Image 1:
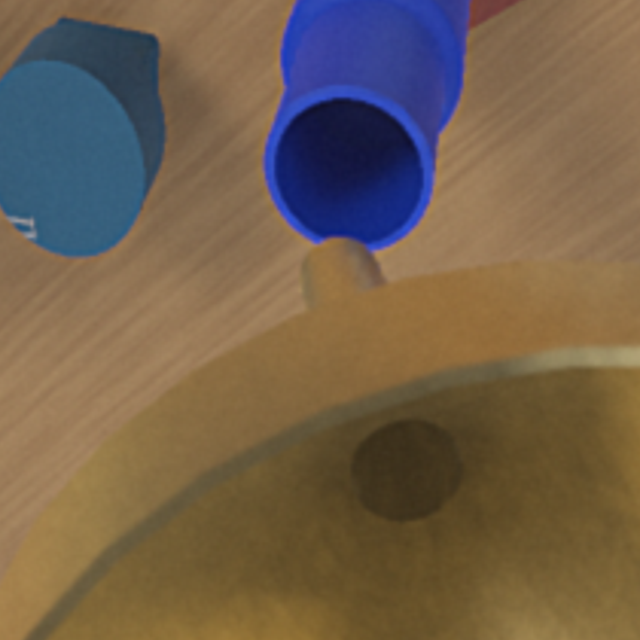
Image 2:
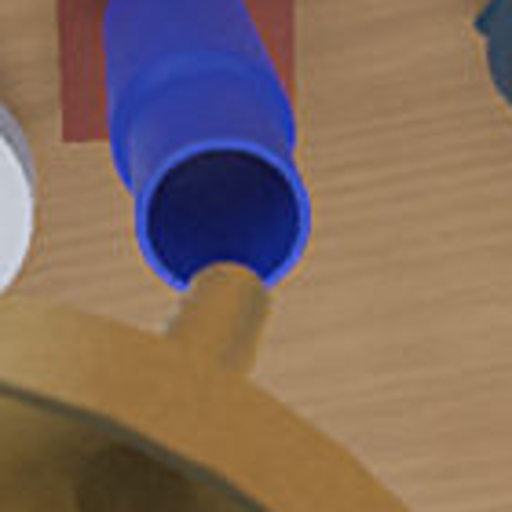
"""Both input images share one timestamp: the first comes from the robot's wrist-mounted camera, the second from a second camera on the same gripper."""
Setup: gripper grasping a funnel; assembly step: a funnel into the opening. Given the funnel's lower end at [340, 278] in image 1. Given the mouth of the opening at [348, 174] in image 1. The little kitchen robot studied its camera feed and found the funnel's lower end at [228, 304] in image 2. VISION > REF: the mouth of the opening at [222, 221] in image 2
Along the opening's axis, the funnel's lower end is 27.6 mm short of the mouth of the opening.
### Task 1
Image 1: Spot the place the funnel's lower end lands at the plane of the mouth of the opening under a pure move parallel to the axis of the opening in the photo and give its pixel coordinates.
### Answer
[362, 172]

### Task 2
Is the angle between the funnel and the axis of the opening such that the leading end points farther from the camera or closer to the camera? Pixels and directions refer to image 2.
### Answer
farther

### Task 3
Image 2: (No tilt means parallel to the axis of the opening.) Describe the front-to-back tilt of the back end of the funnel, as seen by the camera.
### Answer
Leaning toward the camera

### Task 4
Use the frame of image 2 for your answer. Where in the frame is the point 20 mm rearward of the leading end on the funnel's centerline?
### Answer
[191, 381]

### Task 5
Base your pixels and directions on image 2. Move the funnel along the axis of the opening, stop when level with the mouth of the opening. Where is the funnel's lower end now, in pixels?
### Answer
[209, 217]

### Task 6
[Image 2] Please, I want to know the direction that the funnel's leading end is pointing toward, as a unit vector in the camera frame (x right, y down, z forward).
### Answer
[0.34, -0.26, 0.91]

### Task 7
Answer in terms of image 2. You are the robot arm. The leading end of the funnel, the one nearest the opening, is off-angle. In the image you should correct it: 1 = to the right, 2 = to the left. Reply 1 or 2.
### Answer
2

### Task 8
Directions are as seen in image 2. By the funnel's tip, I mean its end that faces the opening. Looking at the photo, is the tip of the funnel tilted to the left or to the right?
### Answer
To the right.

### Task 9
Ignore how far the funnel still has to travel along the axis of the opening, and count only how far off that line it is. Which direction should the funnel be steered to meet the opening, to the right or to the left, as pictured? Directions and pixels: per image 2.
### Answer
It should be steered to the right.

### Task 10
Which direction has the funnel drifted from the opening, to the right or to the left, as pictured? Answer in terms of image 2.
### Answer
It has drifted to the left.

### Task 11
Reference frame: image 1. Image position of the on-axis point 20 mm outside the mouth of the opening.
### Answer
[332, 248]

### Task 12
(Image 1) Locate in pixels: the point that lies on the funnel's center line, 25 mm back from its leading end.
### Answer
[374, 377]

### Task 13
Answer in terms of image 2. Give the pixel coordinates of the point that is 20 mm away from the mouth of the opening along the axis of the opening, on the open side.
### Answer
[237, 282]

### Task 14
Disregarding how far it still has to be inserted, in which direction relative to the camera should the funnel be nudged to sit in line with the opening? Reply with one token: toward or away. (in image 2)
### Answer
away

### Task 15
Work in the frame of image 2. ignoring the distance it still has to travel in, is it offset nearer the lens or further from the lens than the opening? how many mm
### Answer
nearer the lens, 0.9 mm

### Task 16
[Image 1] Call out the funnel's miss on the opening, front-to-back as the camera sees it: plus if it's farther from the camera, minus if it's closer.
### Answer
-0.7 mm
